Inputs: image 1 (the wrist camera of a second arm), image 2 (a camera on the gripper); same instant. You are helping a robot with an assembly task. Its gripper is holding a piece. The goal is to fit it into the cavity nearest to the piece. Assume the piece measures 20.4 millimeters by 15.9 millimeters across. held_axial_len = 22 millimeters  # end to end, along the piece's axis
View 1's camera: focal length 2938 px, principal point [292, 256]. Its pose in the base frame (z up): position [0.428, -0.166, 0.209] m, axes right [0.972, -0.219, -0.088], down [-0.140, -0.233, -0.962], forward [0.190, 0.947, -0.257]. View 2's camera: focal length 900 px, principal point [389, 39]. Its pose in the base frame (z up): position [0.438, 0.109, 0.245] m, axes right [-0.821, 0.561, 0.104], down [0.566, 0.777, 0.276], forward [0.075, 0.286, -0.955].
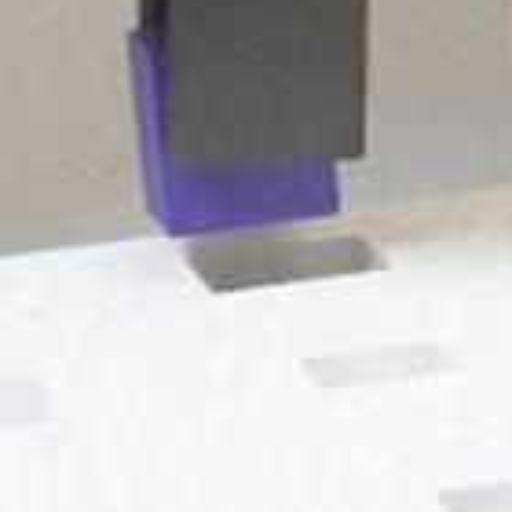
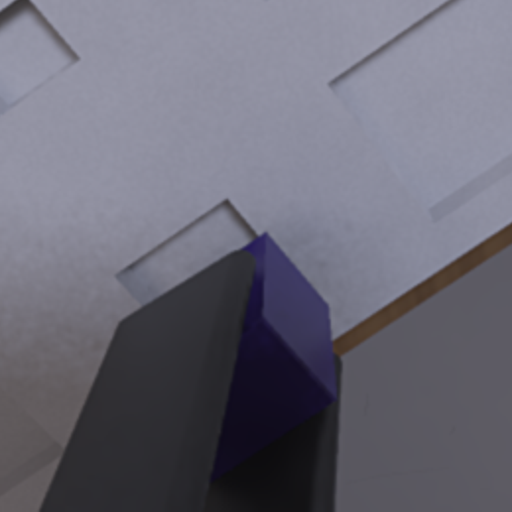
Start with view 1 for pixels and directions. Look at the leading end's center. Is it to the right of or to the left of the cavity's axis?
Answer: left
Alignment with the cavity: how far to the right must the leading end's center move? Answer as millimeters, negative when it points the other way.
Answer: 4.8
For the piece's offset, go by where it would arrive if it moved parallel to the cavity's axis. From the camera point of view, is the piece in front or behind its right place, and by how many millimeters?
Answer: Behind, 4.2 mm
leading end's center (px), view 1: [241, 213]
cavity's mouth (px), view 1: [287, 264]
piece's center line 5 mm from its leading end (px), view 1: [237, 172]
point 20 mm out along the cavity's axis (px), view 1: [272, 98]
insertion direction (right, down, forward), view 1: [0.09, 0.96, 0.26]
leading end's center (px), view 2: [242, 305]
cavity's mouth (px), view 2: [204, 276]
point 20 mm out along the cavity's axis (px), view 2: [190, 355]
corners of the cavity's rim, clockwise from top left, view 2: [113, 275], [227, 198], [293, 276], [183, 350]
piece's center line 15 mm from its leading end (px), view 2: [238, 368]
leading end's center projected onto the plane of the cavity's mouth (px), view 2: [244, 285]
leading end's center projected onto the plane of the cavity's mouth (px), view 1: [246, 259]
